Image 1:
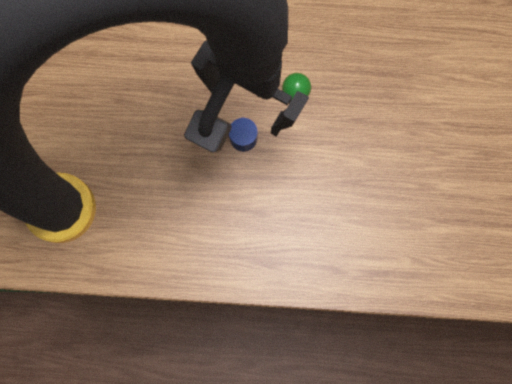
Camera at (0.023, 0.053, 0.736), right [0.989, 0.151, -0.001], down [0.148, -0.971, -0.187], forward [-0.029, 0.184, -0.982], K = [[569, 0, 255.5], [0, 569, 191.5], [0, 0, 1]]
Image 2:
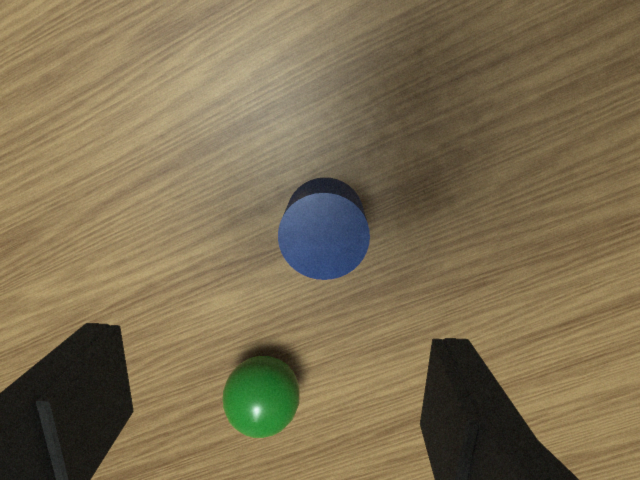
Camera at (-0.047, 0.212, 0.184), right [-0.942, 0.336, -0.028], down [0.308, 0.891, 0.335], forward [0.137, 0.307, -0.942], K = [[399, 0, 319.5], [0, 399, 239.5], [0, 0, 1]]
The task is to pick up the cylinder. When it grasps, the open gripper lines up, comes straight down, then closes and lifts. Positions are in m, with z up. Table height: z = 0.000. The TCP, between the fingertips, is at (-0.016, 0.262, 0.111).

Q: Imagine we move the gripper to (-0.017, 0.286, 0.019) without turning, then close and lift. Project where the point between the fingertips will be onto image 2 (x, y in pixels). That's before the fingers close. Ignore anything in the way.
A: (322, 283)

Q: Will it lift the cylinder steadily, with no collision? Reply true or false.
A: false

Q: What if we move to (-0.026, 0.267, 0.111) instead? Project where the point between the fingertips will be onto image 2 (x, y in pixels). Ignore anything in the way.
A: (324, 378)

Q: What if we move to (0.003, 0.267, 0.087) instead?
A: (231, 350)

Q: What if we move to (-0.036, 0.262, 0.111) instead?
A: (363, 351)
